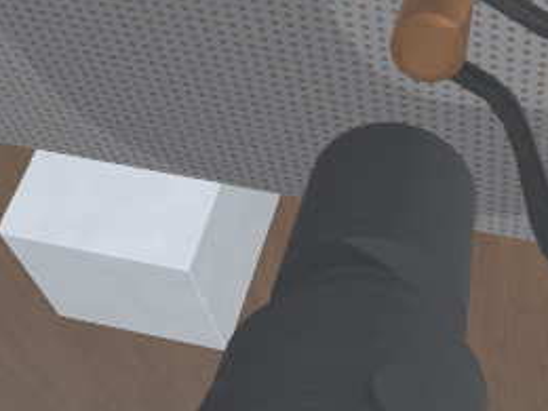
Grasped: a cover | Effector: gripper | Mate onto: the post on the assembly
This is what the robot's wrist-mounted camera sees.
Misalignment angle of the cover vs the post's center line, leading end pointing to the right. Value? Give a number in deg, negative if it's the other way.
-1
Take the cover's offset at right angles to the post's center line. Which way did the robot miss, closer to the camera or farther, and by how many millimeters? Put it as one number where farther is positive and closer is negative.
+4.4 mm
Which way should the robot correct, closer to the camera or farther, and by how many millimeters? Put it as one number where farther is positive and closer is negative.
-4.4 mm
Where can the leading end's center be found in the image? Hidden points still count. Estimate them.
(392, 194)
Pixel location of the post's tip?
(427, 54)
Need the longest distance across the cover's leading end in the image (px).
168
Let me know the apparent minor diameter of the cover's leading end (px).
142
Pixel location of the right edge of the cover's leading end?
(474, 212)
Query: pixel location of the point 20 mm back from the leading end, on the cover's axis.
(372, 293)
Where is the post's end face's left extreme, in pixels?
(402, 49)
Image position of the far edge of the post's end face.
(422, 76)
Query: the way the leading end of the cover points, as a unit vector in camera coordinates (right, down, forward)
[0.10, -0.44, 0.89]
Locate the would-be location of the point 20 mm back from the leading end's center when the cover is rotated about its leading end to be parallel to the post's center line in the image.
(370, 295)
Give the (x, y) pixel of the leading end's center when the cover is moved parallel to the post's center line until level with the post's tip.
(417, 79)
